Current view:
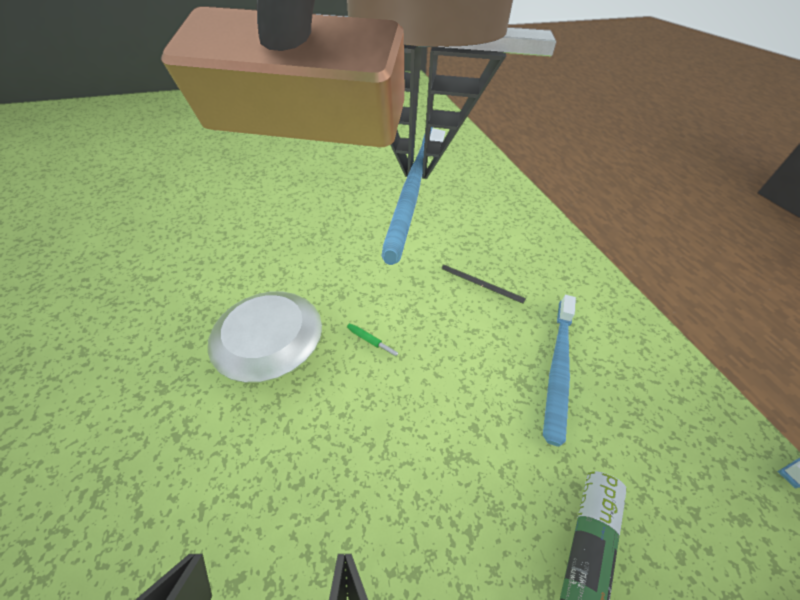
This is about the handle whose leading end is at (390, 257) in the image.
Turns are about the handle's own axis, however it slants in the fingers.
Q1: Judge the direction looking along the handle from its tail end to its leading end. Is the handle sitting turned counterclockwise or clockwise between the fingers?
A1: counterclockwise

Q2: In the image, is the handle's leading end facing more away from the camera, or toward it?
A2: toward

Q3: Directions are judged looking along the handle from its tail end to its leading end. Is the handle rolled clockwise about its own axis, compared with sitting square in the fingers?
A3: no
